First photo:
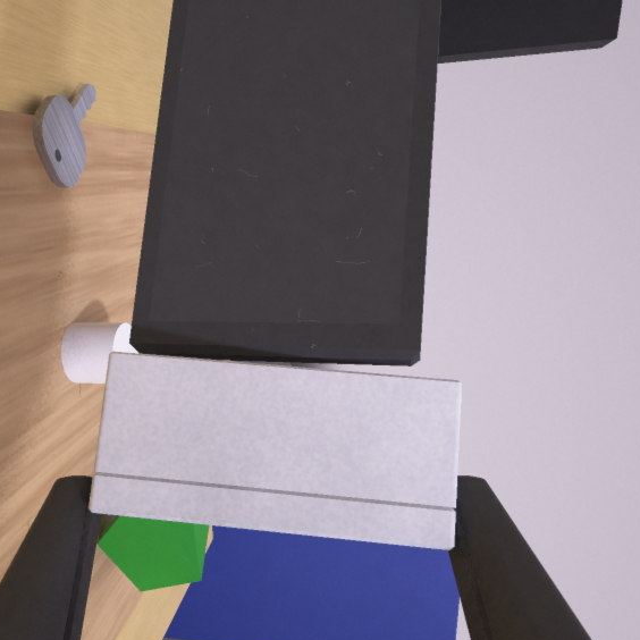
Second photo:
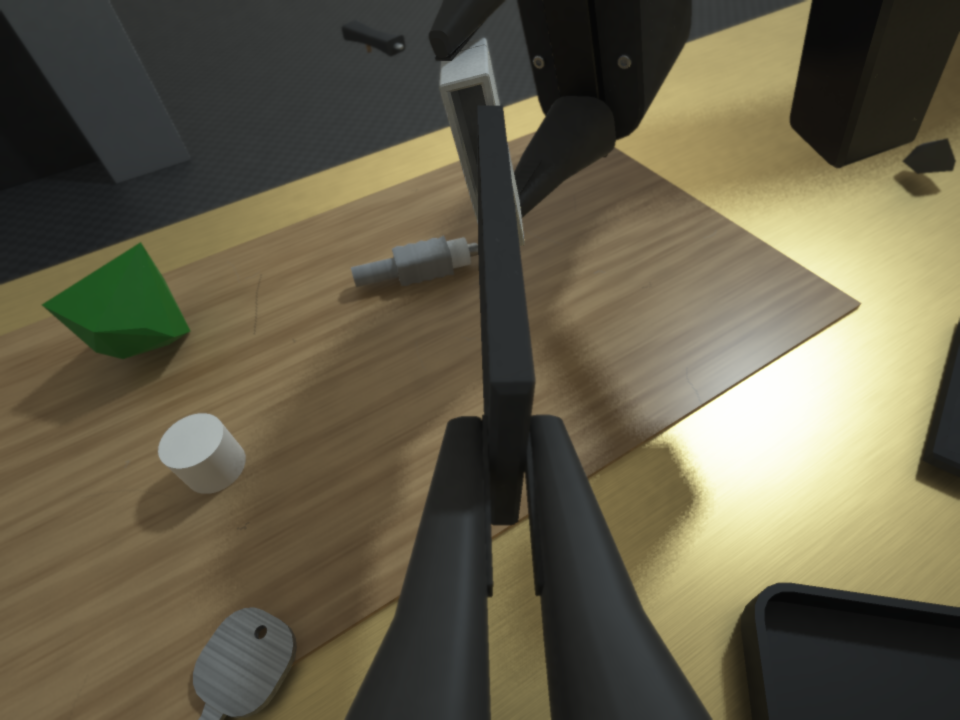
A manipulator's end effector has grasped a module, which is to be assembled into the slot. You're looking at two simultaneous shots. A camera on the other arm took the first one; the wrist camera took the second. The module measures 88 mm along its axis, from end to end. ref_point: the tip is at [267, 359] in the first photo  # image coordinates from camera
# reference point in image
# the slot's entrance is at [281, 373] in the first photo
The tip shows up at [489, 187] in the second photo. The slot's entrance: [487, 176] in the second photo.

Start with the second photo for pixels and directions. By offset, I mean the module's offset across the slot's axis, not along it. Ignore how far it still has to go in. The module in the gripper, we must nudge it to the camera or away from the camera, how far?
To the camera, 2 mm.

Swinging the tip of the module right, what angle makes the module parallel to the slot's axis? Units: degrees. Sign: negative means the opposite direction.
0.2

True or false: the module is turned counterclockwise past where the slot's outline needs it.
False

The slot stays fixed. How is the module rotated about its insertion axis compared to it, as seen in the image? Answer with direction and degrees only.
clockwise 13.1 degrees
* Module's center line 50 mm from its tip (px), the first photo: [295, 70]
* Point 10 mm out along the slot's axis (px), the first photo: [286, 312]
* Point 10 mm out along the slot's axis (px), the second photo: [488, 196]
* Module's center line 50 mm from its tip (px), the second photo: [497, 315]
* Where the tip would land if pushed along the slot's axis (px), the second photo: [488, 183]
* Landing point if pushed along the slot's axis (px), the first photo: [266, 372]
